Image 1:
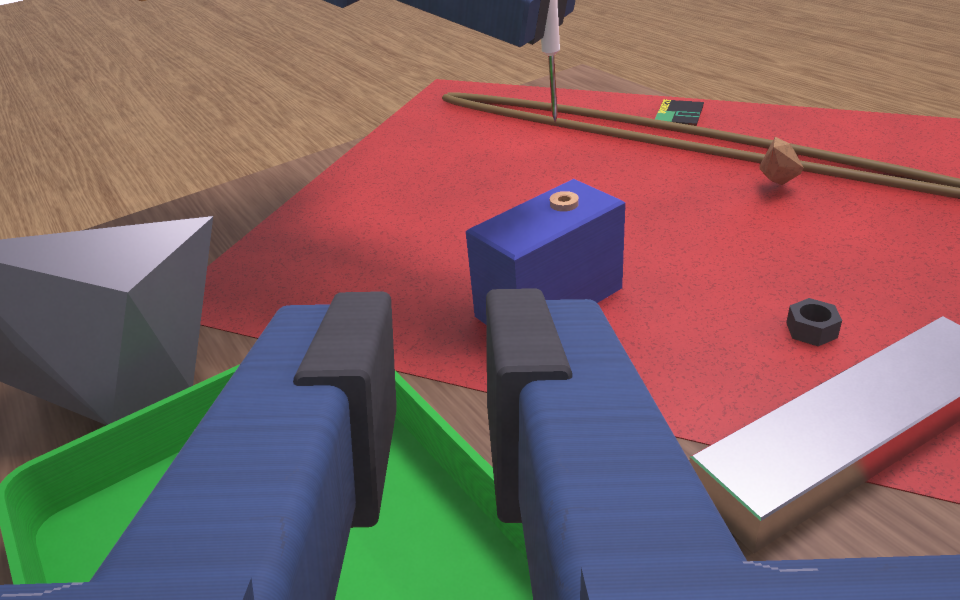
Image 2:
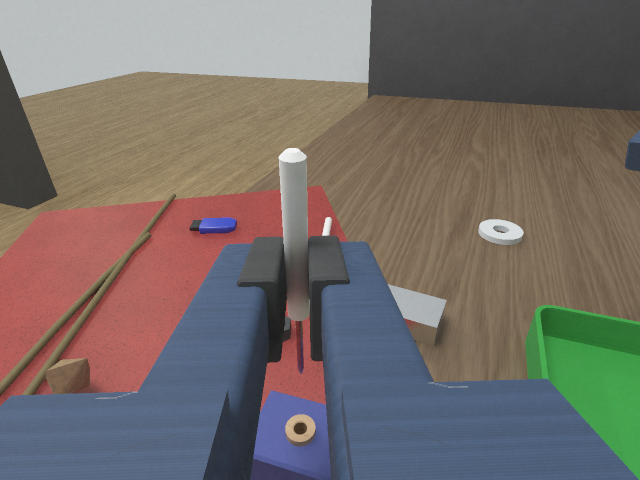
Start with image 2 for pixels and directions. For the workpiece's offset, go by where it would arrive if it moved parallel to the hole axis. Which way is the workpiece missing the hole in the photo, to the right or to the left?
It's missing it to the right.
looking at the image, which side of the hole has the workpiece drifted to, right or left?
right
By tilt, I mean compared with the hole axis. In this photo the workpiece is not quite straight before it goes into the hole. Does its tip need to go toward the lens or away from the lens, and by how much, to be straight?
Toward the lens, 2°
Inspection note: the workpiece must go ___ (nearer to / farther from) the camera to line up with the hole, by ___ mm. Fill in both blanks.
Farther from, 2.2 mm
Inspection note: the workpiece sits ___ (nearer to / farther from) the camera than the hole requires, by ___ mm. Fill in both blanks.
Nearer to, 2.2 mm
